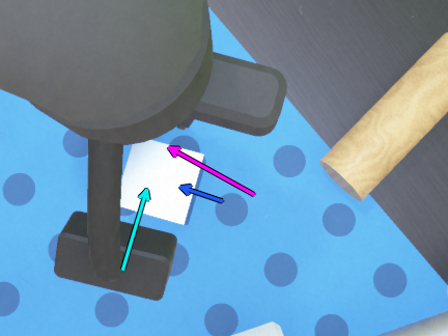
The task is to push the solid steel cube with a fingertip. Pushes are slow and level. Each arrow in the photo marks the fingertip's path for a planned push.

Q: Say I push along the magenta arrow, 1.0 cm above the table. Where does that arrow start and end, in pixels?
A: From (253, 194) to (169, 148)

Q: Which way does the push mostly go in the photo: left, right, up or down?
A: left

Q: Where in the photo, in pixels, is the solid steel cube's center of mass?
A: (162, 182)

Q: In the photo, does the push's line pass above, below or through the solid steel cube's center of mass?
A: Above it

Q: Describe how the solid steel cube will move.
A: It slides, and turns counterclockwise by about 50° (seen from above).
